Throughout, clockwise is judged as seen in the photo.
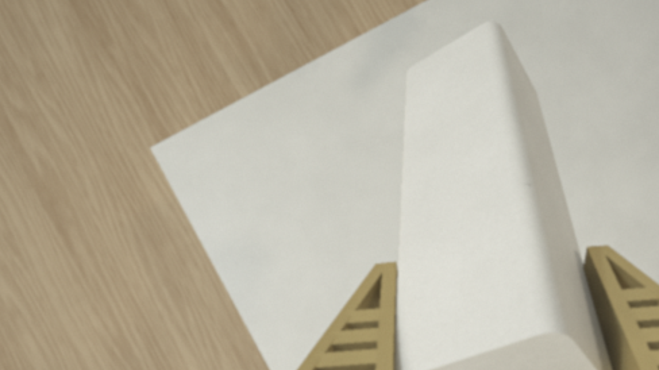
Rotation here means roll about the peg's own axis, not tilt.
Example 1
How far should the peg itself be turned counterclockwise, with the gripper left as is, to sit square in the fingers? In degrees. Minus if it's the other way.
-28
